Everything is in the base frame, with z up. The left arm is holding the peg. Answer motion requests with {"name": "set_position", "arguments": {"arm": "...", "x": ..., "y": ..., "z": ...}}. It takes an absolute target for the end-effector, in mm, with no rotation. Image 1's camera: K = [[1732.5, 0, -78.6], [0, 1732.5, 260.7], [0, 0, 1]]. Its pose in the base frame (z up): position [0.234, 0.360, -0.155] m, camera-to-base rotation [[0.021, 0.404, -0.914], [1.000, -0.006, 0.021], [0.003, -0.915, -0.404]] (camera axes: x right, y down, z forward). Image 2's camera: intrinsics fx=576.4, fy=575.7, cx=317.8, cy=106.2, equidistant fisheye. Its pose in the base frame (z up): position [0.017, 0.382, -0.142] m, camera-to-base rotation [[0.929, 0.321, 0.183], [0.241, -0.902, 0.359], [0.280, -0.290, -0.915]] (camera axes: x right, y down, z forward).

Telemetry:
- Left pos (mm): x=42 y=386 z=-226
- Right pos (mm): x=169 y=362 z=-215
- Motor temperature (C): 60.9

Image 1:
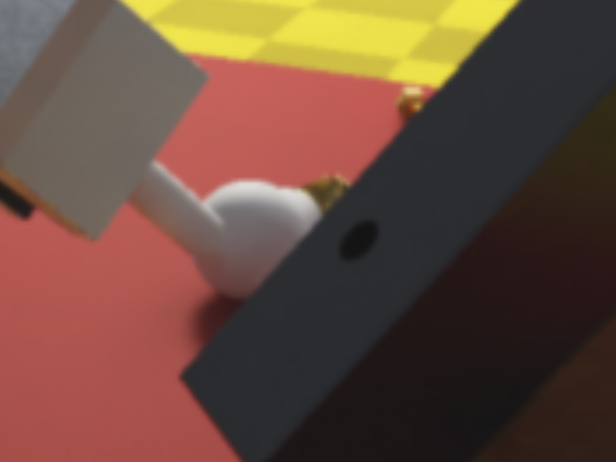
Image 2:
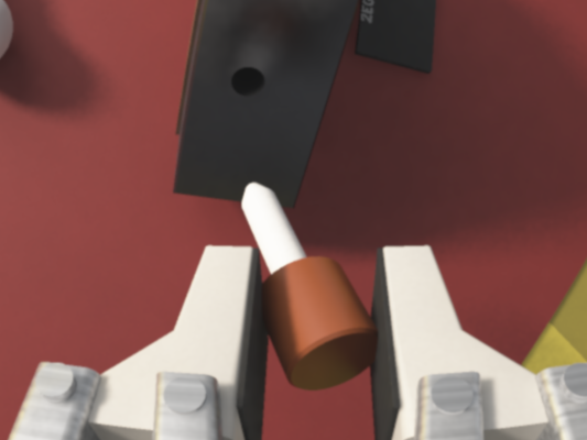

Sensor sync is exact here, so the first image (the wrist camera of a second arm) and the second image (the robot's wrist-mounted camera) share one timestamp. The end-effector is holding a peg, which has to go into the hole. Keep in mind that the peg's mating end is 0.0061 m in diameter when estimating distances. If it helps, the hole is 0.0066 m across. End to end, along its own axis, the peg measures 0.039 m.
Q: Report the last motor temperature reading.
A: 60.9 C
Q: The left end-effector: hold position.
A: {"name": "set_position", "arguments": {"arm": "left", "x": 42, "y": 386, "z": -226}}
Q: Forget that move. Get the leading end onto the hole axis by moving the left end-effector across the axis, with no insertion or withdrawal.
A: {"name": "set_position", "arguments": {"arm": "left", "x": 38, "y": 393, "z": -217}}
